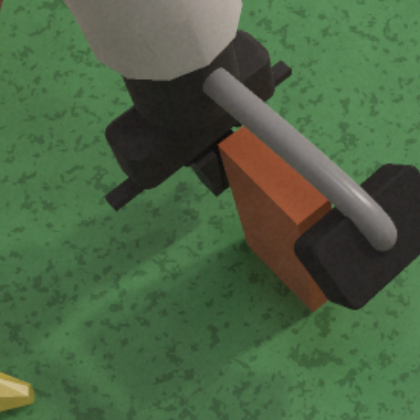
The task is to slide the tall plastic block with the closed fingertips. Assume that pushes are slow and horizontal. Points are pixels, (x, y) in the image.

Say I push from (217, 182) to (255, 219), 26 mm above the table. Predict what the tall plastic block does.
It slides along with almost no turn.
